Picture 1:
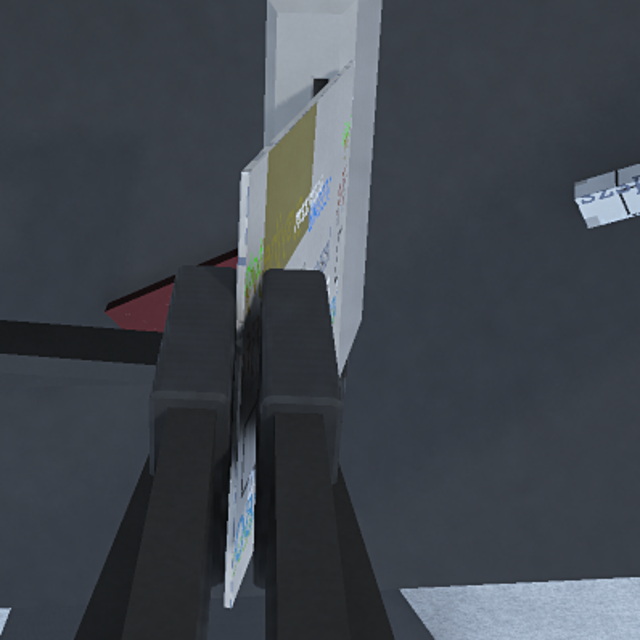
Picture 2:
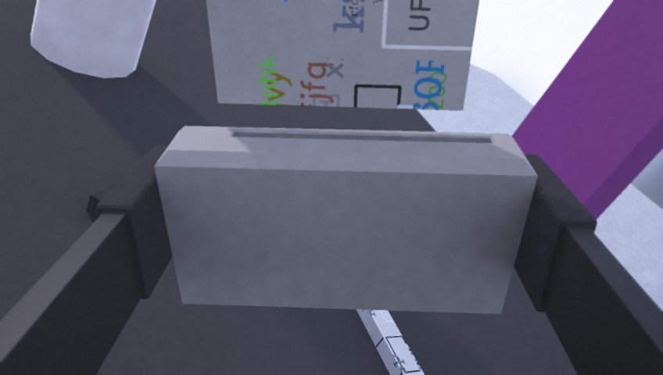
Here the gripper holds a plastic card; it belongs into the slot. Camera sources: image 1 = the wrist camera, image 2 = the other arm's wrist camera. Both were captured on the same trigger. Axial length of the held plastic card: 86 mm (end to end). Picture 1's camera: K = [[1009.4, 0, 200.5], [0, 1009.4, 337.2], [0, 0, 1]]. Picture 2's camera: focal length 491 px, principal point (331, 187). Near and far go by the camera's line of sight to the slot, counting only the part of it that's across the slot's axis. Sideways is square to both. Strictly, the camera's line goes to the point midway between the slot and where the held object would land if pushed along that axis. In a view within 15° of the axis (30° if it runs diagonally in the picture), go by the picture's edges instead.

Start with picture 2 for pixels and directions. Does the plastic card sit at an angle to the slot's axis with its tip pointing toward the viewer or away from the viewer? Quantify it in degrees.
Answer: toward, 1 degree
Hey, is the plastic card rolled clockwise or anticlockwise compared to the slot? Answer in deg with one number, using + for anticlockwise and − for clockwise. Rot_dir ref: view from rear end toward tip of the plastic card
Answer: -1
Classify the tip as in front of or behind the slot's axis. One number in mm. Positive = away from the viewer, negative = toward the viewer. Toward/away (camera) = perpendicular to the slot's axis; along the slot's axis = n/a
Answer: +5.6
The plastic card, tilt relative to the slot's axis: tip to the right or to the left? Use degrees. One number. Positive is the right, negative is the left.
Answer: 0
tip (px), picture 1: (341, 208)
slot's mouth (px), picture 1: (314, 226)
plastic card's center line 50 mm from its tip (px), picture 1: (293, 300)
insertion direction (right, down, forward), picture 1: [0.28, -0.38, 0.88]
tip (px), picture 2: (339, 106)
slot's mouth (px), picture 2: (361, 136)
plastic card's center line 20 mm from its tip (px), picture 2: (340, 12)
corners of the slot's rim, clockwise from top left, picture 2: (234, 130), (490, 136), (493, 142), (231, 136)
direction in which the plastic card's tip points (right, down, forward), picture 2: [-0.01, 0.86, 0.51]
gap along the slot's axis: 4.4 mm
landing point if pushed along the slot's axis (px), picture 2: (338, 125)
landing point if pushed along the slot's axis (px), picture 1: (344, 202)
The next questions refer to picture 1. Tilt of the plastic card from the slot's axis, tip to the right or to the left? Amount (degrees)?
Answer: left, 1 degree
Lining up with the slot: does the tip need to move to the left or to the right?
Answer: left
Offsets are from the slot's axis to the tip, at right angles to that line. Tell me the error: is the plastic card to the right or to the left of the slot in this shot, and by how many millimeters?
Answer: To the right, 2.6 millimeters
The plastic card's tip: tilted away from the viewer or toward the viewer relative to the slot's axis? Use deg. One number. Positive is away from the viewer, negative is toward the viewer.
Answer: +1
